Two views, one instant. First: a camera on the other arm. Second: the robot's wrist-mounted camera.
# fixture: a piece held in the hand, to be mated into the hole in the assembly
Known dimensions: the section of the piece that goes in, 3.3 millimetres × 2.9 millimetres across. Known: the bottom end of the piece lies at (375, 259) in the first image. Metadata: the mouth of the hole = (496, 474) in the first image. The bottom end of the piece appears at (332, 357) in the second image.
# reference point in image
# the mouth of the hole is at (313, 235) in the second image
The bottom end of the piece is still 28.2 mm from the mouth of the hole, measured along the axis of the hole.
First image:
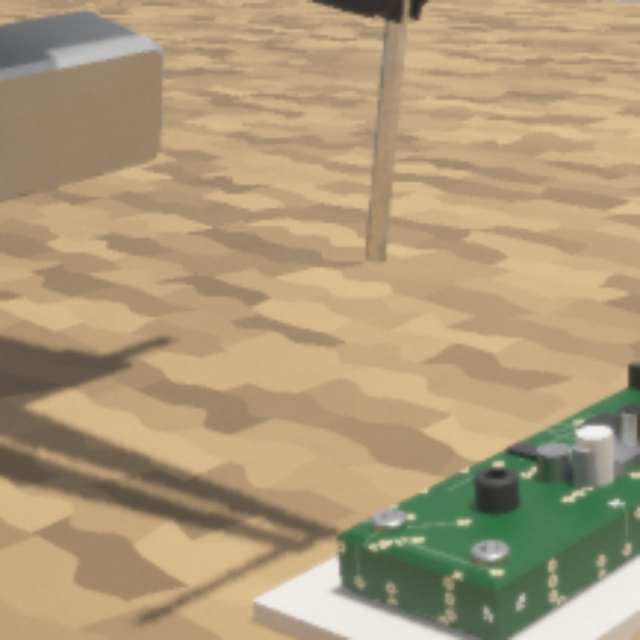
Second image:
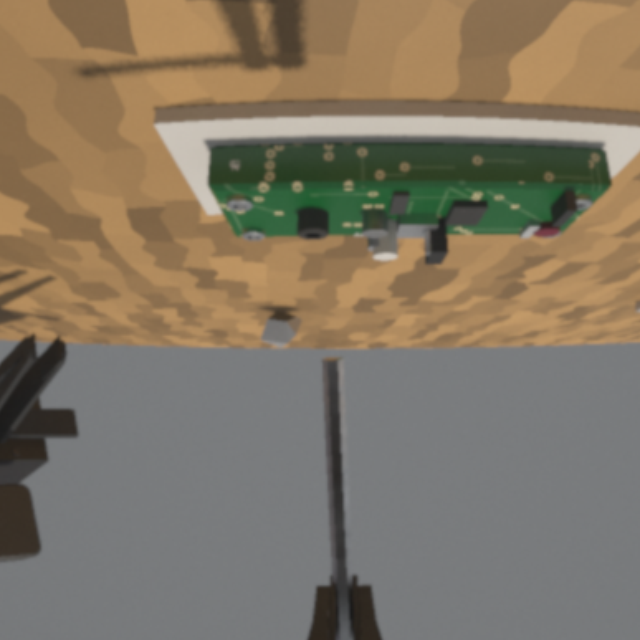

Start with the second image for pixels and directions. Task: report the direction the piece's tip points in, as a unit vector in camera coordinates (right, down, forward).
[-0.04, -1.00, 0.05]
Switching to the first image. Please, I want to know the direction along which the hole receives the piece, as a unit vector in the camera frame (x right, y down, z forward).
[0.05, 0.95, 0.32]
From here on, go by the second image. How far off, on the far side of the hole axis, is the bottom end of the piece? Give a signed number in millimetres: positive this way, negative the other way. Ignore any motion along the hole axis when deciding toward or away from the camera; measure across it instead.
-25.6
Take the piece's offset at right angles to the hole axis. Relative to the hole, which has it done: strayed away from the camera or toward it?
toward
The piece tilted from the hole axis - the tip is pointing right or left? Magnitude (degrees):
Left, 2 deg
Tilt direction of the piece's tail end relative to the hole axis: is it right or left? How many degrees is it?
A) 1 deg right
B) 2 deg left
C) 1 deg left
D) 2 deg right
D
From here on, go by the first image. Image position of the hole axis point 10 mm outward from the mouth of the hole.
(491, 410)
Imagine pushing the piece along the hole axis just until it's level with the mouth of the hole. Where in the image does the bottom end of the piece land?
(389, 431)
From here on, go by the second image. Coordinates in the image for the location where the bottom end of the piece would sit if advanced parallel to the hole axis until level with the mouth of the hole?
(331, 186)
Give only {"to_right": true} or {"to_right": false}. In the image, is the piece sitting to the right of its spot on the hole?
{"to_right": true}
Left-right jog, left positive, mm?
3.3 mm
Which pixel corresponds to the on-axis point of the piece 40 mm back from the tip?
(343, 593)
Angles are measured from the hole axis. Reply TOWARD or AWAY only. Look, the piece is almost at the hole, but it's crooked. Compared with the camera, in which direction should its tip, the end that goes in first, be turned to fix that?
AWAY
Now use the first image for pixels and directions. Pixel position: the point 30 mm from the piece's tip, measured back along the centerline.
(392, 69)
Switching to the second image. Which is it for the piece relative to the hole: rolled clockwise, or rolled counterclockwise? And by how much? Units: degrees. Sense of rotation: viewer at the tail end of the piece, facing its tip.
Hard to tell from this view: probably between 7 deg clockwise and 29 deg counterclockwise. I'd look again from closer, or from another side.
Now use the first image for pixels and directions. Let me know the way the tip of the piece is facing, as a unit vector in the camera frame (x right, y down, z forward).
[-0.13, 0.90, 0.42]
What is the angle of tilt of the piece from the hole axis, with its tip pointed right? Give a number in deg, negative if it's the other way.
-9
